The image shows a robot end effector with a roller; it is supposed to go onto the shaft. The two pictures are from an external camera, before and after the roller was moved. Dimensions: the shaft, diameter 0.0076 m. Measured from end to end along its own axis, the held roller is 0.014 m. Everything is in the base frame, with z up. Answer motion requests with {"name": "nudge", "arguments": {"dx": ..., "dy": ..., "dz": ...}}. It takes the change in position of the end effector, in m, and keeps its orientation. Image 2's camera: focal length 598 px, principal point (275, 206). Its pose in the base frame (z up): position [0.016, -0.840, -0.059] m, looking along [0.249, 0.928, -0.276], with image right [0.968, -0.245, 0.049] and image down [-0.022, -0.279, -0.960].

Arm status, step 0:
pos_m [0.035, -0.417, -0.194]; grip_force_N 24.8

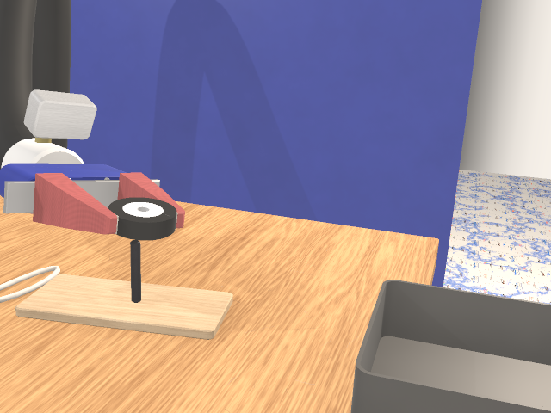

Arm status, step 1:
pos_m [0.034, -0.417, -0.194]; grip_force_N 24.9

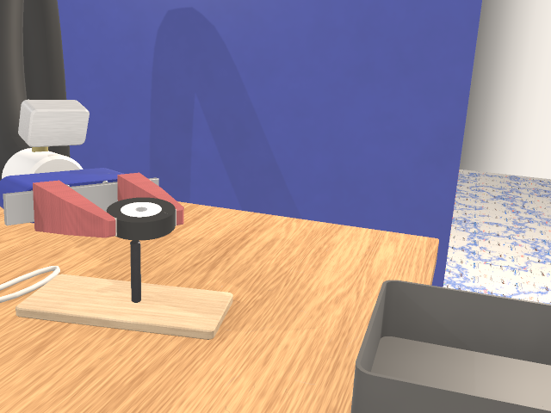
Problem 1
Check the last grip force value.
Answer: 24.9 N

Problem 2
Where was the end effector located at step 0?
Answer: [0.035, -0.417, -0.194]
